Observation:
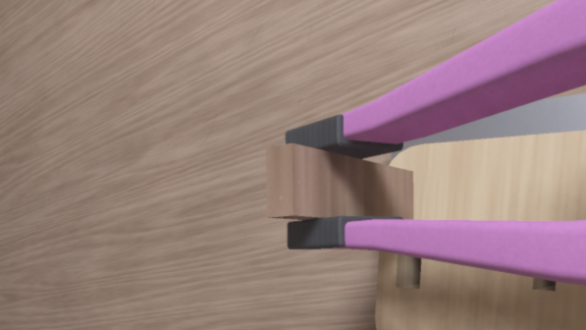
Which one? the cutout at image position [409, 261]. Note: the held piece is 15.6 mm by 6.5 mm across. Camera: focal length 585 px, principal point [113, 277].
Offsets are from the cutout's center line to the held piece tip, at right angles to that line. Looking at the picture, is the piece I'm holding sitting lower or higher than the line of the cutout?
higher
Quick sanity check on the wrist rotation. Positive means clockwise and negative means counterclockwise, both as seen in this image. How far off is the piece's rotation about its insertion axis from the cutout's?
-4°
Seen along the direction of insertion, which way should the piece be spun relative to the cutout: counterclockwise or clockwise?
It should be spun clockwise.
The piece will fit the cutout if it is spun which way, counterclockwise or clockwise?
clockwise
